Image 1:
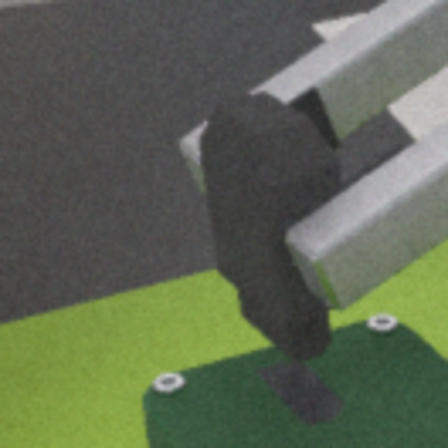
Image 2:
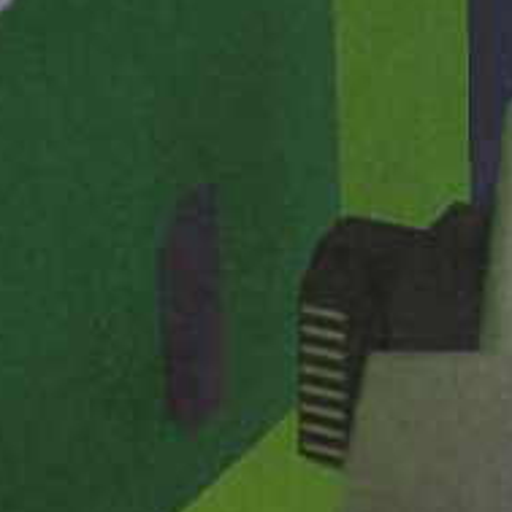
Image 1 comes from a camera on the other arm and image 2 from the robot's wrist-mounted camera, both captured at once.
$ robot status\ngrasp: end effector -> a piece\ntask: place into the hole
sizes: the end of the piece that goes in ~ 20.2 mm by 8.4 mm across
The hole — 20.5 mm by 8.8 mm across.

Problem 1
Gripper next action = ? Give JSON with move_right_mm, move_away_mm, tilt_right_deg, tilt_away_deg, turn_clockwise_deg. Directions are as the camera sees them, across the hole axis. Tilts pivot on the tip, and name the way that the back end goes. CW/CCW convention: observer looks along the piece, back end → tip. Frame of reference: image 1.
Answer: {"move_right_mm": 1.8, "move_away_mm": -0.9, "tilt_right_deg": 4, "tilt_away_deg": -1, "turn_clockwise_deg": 1}
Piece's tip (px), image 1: (289, 333)
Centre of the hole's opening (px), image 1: (302, 390)
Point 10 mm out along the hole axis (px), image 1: (301, 339)
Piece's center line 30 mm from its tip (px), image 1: (268, 162)
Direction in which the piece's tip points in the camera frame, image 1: [0.12, 0.78, 0.62]
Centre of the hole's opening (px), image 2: (191, 315)
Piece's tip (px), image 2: (320, 350)
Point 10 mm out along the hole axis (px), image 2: (301, 337)
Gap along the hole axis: 10.9 mm
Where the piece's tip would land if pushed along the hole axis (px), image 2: (201, 326)
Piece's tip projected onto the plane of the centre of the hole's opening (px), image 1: (292, 388)
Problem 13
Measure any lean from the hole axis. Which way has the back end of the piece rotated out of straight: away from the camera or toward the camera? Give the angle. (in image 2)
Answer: Away from the camera, 4°
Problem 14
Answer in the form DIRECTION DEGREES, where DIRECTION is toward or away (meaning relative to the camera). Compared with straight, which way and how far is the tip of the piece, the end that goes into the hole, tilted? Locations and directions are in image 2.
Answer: toward 4
